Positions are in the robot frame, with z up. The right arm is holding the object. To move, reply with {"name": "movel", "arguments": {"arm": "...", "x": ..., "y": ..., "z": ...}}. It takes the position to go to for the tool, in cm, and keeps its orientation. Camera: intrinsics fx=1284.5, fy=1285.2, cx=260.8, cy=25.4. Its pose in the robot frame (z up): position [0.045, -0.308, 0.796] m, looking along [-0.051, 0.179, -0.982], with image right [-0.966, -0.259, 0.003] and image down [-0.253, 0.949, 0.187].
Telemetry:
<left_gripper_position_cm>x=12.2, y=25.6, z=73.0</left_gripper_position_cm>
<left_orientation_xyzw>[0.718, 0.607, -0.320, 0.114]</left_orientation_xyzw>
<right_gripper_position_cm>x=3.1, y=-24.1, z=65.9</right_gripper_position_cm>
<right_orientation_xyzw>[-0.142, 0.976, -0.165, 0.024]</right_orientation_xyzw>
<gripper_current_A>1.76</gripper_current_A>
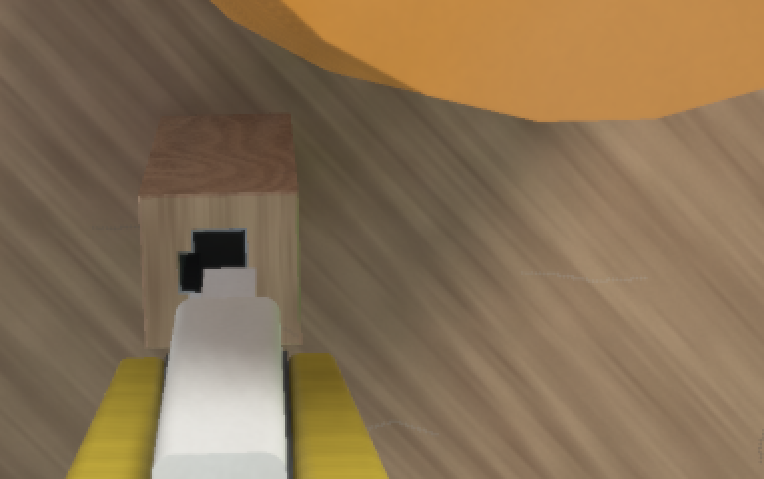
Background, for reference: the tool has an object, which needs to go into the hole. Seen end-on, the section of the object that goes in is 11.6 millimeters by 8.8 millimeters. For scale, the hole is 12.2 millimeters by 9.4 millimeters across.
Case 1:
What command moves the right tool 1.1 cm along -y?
{"name": "movel", "arguments": {"arm": "right", "x": 3.1, "y": -25.2, "z": 65.9}}
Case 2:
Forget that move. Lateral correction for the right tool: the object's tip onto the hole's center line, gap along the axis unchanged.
{"name": "movel", "arguments": {"arm": "right", "x": 3.3, "y": -24.0, "z": 65.9}}
